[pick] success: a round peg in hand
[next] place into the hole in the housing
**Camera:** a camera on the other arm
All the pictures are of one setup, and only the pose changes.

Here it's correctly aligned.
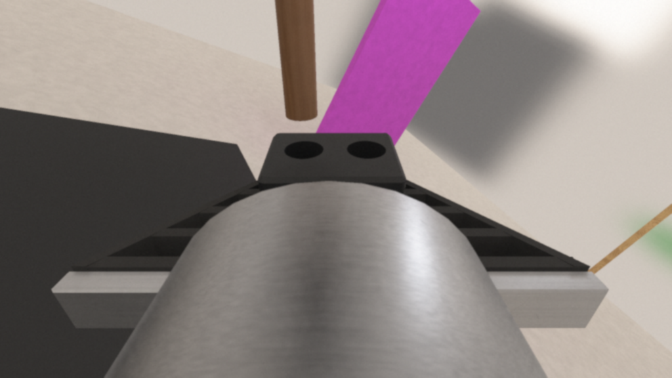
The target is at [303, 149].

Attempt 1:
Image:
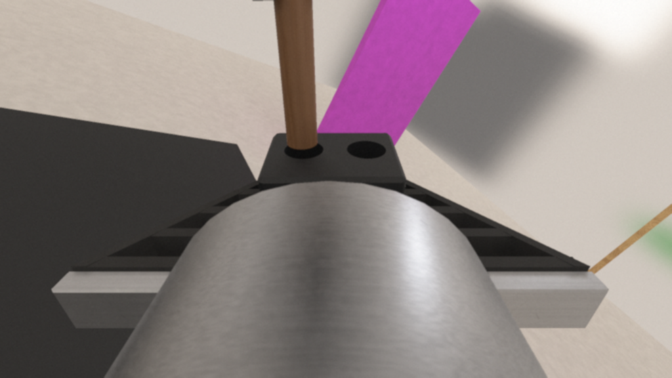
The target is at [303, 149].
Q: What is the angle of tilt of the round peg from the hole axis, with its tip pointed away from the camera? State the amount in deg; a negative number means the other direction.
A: 0.0
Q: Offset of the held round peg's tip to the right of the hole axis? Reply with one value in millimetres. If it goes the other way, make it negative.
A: 0
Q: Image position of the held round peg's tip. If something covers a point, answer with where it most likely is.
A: [302, 142]

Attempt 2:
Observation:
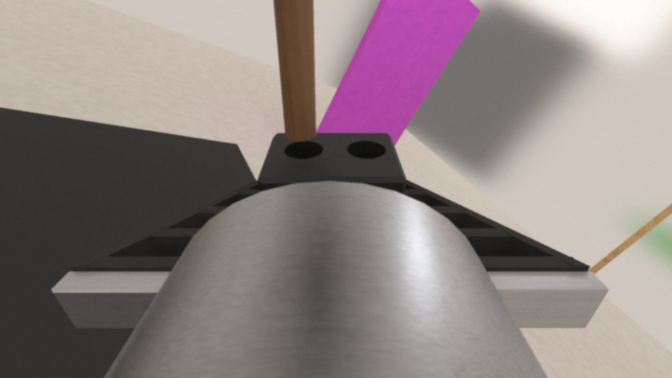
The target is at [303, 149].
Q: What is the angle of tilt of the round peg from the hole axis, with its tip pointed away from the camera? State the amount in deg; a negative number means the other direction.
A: 3.7
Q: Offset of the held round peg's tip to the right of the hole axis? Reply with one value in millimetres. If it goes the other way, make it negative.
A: -1
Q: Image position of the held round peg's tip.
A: [300, 133]

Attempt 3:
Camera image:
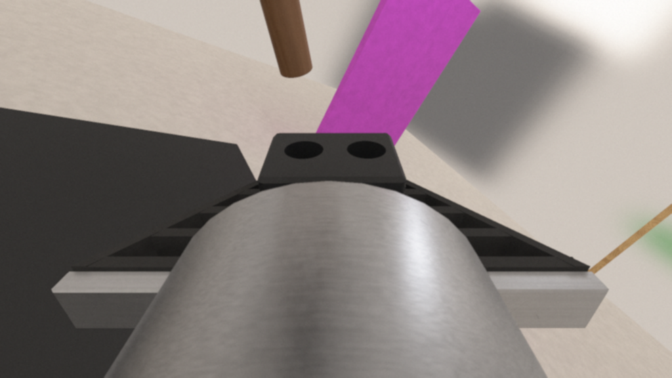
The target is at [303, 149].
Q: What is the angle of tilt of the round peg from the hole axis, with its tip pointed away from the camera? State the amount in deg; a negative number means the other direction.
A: 12.8
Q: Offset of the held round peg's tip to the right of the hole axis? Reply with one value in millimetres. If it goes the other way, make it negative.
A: -1
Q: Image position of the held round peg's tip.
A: [296, 69]

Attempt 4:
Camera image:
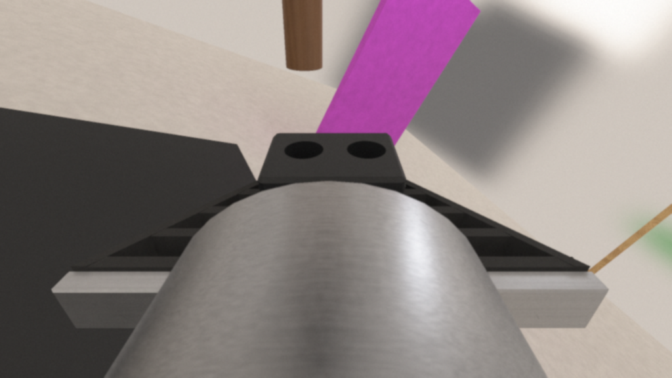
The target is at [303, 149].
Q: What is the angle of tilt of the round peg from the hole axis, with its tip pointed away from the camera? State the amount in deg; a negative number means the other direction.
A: -0.2
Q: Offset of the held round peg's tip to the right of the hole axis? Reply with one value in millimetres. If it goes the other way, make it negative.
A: 2
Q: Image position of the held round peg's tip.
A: [304, 66]

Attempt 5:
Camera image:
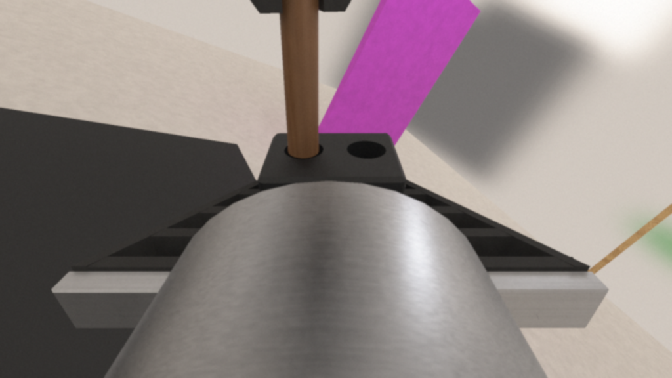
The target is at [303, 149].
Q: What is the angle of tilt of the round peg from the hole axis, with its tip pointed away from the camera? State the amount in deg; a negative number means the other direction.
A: 1.4
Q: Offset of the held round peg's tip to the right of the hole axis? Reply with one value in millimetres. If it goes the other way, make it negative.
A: 0
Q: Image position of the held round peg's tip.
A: [303, 150]

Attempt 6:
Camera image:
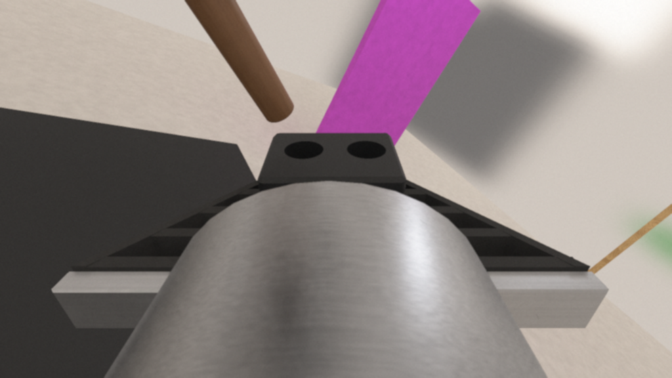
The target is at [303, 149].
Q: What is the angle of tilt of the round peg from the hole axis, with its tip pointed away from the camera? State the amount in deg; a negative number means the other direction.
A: 19.6
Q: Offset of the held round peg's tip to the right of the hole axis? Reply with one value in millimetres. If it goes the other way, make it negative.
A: -6
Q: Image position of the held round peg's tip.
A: [279, 111]

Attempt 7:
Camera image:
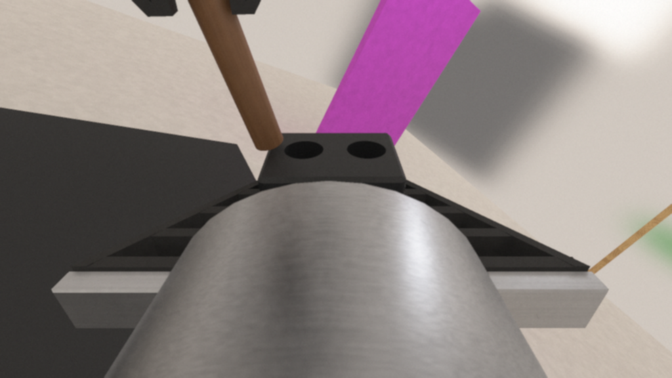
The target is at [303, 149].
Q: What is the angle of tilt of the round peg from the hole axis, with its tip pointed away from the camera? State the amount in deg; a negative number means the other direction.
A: 6.9
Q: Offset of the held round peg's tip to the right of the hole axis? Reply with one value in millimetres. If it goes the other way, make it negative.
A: -11
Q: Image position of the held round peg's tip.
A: [269, 142]
